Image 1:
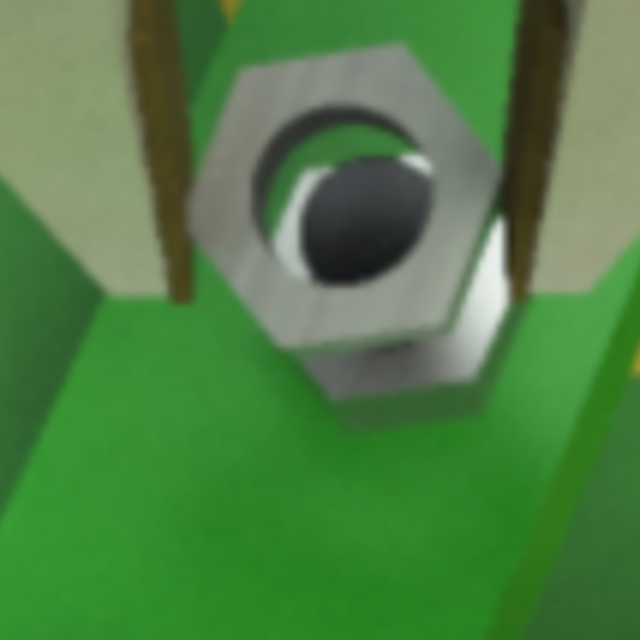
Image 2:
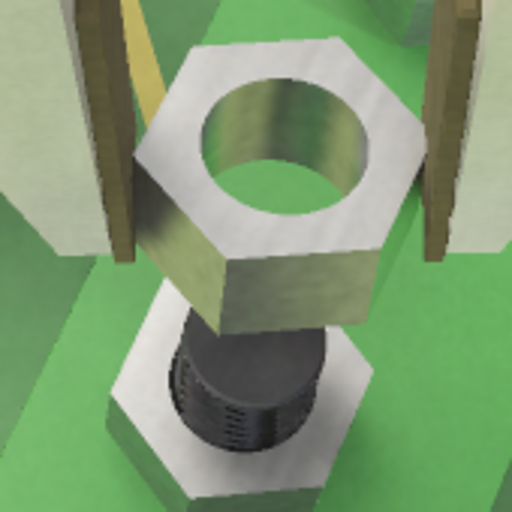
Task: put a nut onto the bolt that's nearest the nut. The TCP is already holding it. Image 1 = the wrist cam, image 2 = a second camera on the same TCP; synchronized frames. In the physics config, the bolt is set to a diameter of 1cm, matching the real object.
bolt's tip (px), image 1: (373, 224)
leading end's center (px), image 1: (354, 213)
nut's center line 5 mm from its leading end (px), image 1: (346, 203)
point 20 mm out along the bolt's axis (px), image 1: (337, 101)
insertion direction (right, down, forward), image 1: [0.12, 0.30, 0.95]
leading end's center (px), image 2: (273, 226)
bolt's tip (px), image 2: (255, 338)
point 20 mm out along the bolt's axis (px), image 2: (288, 230)
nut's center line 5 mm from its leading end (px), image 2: (279, 179)
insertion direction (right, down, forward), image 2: [-0.09, 0.33, 0.94]
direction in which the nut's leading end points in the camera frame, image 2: [-0.07, 0.55, 0.83]
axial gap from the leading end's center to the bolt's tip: 11.5 mm
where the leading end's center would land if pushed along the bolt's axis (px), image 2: (255, 288)
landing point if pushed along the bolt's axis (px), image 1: (374, 278)
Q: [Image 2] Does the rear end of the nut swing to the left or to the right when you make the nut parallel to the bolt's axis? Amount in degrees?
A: right, 5°
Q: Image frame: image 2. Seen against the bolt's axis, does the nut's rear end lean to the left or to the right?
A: left
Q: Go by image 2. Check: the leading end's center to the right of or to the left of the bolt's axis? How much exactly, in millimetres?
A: left, 1.0 mm
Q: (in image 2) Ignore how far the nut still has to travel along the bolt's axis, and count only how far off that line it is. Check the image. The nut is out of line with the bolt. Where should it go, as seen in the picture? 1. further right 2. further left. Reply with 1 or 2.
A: 1
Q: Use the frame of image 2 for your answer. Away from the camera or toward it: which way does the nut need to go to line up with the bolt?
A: toward
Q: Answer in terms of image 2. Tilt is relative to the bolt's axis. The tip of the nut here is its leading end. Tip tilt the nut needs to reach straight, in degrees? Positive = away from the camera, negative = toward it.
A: +13°
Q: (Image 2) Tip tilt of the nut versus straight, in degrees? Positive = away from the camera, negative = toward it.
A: -13°
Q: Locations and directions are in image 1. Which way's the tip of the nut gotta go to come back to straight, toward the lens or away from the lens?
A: Toward
